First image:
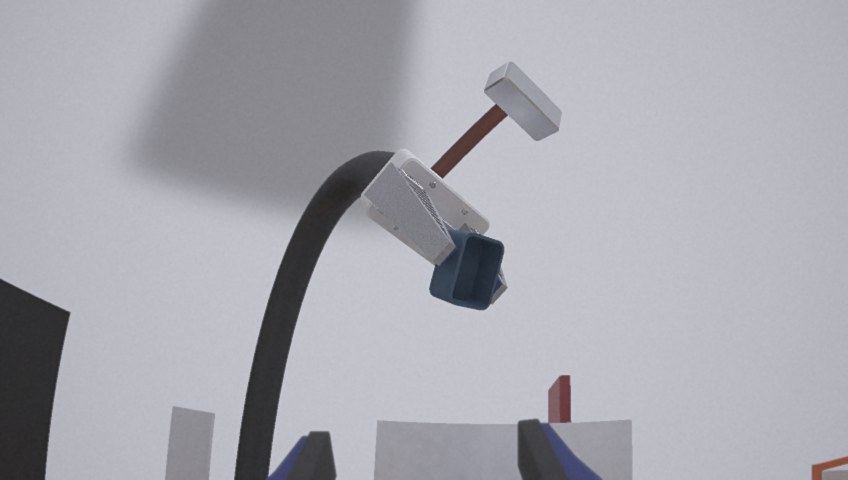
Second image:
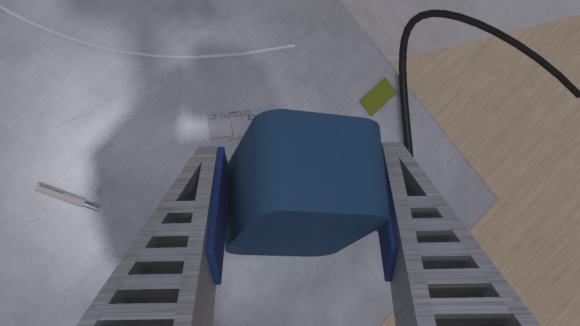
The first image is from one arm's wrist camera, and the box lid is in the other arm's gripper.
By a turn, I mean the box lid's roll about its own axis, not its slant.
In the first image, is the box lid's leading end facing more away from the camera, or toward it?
Toward
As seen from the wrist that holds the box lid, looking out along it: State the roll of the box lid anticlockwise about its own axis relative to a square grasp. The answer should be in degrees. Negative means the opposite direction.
-19.1
